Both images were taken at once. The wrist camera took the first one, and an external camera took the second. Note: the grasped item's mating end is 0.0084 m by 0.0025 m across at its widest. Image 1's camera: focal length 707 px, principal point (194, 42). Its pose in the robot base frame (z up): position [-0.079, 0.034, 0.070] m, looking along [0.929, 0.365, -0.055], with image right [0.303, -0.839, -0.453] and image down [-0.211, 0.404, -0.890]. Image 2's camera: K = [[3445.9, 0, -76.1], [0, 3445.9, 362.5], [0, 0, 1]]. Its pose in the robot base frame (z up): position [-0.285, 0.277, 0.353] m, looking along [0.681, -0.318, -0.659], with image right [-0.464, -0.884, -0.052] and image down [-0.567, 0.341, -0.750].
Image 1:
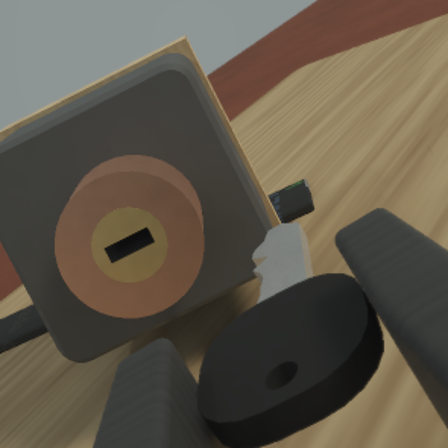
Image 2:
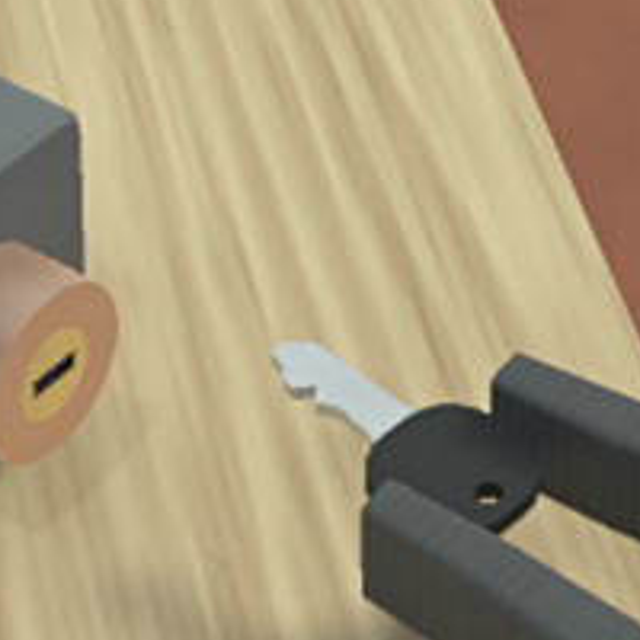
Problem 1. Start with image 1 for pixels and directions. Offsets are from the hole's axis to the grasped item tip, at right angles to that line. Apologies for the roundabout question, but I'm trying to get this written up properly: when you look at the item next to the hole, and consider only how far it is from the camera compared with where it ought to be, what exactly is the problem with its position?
It's too close to the camera
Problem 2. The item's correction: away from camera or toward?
Away from the camera.
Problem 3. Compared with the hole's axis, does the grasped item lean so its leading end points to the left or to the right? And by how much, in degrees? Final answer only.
6.0 degrees right
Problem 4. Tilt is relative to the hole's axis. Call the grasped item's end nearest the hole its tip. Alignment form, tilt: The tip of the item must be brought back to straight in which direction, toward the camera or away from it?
The tip must be brought back 4.8° away from the camera.
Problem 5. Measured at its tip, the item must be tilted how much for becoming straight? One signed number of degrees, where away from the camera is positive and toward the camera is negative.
+4.8°
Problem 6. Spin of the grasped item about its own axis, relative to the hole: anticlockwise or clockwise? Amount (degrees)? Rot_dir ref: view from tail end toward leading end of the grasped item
4.3 degrees anticlockwise
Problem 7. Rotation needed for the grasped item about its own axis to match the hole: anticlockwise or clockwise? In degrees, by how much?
4.3 degrees clockwise
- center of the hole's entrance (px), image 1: (129, 245)
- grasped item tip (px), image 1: (278, 233)
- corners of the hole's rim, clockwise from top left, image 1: (103, 248), (147, 226), (155, 241), (111, 263)
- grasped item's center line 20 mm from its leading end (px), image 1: (283, 295)
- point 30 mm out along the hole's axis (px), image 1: (113, 315)
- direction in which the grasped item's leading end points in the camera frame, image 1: [0.09, -0.14, 0.99]
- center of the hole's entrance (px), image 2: (54, 374)
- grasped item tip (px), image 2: (278, 353)
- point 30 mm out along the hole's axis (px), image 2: (224, 466)
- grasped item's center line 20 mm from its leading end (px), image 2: (381, 425)
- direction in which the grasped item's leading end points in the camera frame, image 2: [-0.65, -0.50, 0.57]
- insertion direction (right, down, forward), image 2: [-0.75, -0.41, 0.53]
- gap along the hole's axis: 18.9 mm
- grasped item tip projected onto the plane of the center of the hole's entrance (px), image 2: (173, 300)
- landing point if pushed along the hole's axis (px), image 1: (265, 200)
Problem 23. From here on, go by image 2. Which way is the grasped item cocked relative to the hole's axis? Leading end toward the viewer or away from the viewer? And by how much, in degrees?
3.5 degrees away
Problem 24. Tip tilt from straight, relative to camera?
3.5° away from the camera.
